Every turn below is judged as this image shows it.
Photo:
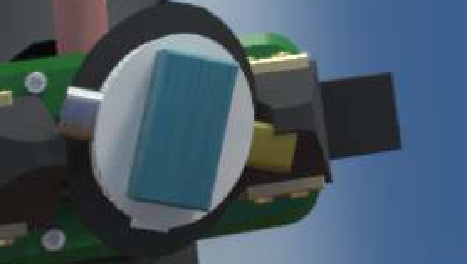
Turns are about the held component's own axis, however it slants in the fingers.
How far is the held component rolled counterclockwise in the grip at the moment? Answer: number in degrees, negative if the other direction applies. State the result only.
-18
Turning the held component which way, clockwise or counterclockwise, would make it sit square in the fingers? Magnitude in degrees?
18° counterclockwise
